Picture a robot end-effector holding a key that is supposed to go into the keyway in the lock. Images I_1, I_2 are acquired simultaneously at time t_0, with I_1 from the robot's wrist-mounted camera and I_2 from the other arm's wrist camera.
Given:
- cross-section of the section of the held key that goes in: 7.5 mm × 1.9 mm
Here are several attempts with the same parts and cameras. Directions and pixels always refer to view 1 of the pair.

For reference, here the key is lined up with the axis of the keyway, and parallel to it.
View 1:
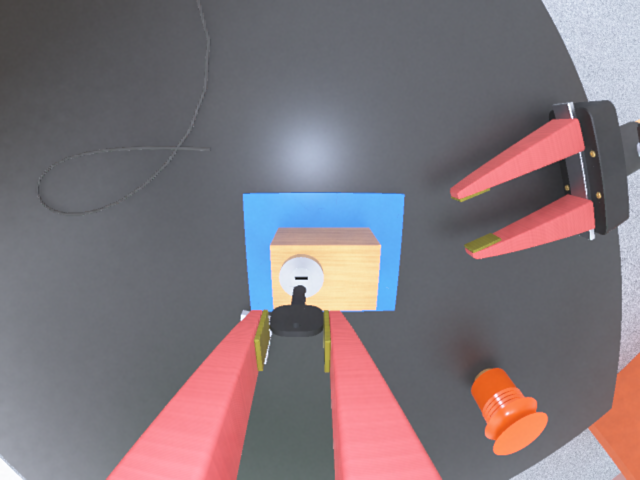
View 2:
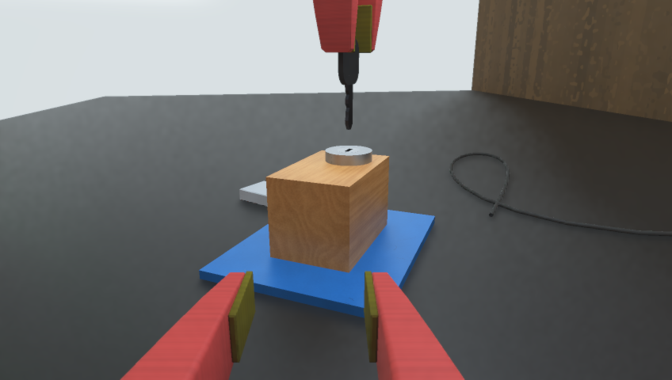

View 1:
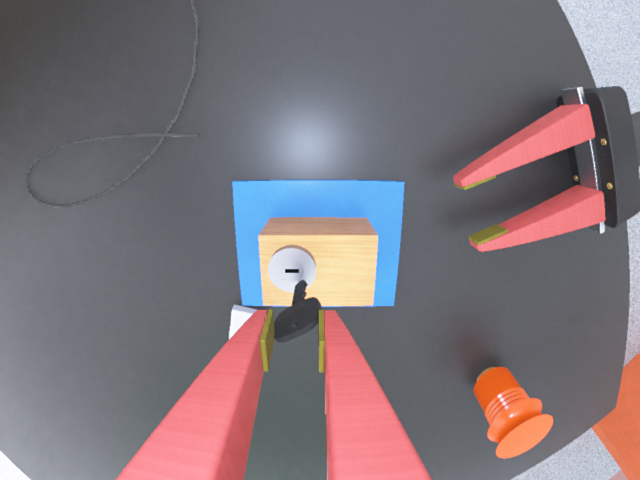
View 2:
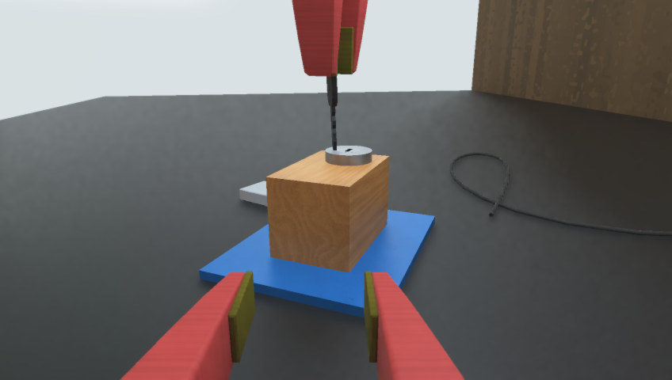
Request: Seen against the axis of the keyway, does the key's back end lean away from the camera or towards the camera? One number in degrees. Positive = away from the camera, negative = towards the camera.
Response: +3
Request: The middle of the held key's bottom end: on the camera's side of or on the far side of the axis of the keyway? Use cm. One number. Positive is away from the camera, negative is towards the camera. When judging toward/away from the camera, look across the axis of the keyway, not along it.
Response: +0.54
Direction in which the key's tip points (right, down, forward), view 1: [0.02, -0.36, 0.93]

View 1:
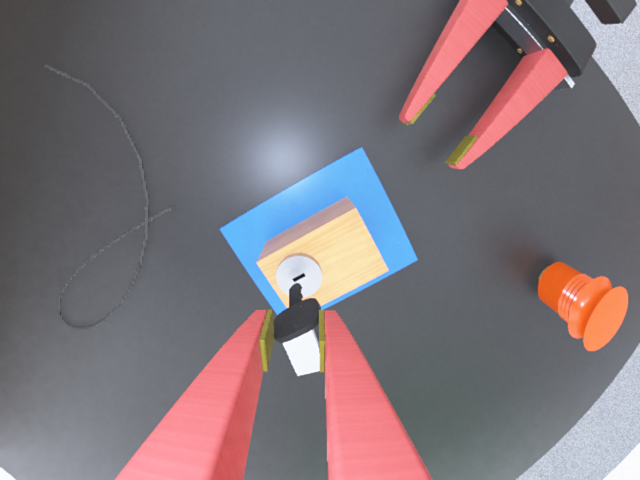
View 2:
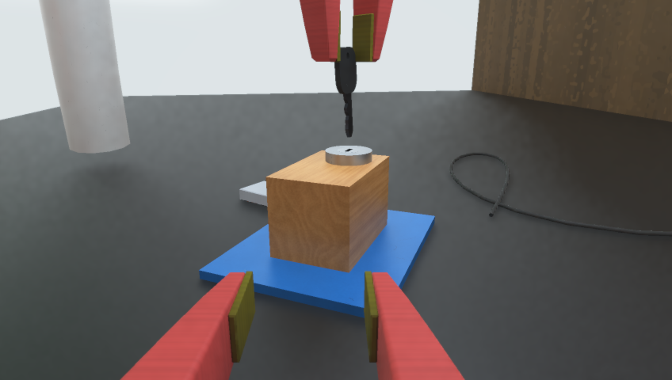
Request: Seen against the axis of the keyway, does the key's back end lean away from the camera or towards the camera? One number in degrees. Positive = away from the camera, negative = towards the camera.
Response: +1
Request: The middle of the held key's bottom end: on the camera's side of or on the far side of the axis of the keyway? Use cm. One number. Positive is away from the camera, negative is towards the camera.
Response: +0.15
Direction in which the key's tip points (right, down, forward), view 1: [-0.07, -0.31, 0.95]

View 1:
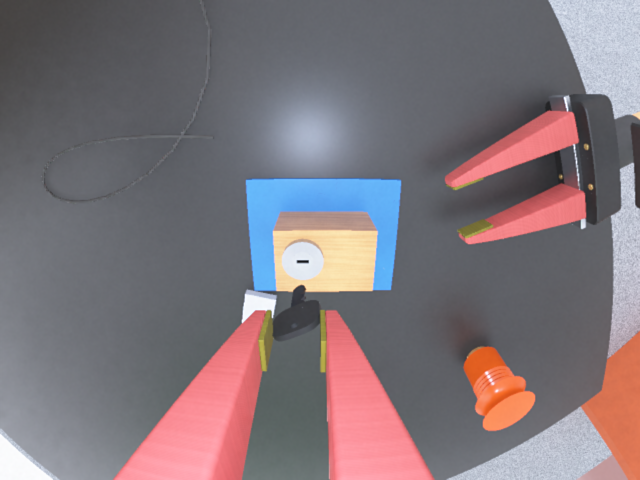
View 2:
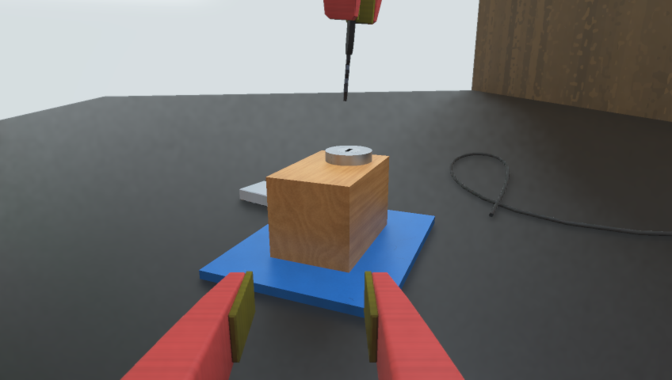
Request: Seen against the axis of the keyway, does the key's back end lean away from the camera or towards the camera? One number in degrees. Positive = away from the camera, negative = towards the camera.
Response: -5
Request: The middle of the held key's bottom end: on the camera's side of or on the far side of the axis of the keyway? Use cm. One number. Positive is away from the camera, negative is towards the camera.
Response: +0.26
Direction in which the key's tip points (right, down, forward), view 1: [0.00, -0.29, 0.96]

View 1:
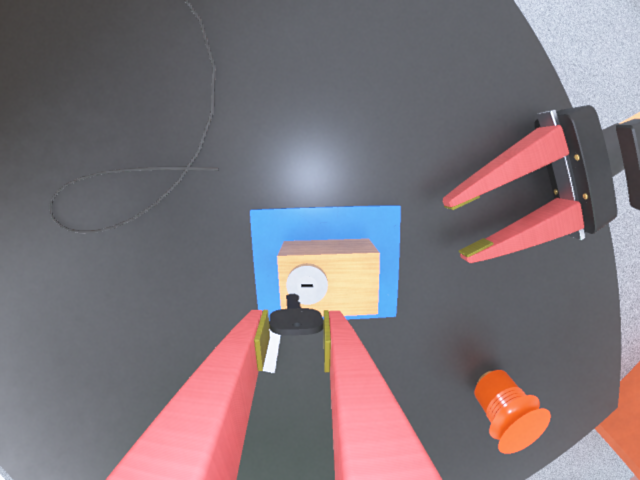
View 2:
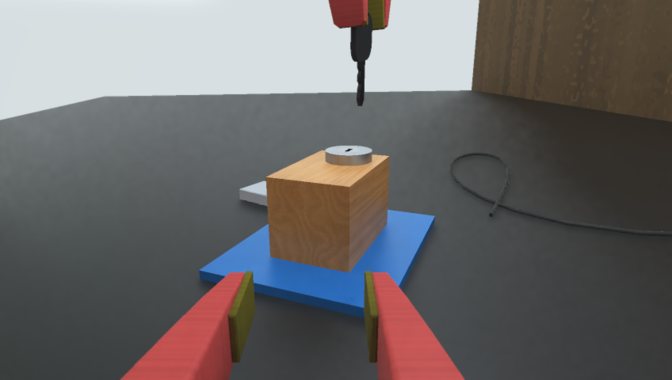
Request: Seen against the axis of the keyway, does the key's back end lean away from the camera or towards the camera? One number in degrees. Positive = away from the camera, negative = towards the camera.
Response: -4
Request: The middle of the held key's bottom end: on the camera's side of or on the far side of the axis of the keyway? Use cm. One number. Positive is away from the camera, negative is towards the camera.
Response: -0.27
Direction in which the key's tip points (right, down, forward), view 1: [-0.11, -0.17, 0.98]

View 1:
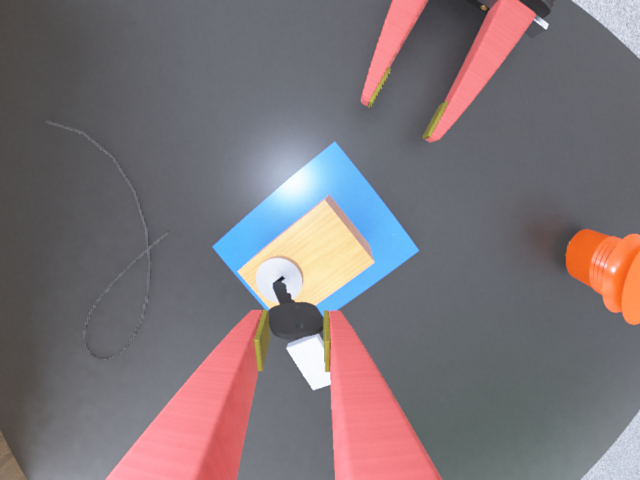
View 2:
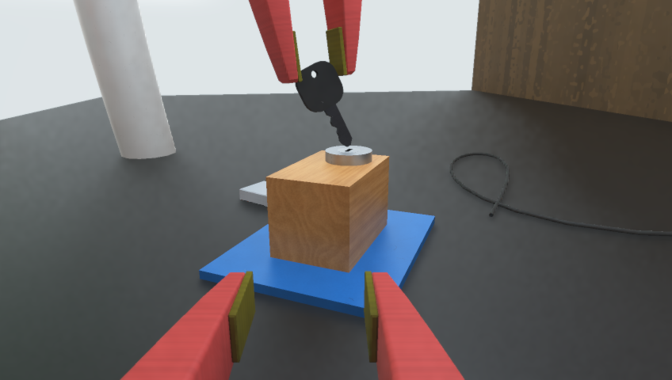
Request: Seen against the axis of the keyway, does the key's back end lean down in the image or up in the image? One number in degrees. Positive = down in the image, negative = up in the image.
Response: +8
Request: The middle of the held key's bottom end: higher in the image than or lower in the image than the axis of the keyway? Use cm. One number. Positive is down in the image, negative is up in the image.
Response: +0.01
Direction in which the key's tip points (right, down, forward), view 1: [-0.32, -0.35, 0.88]
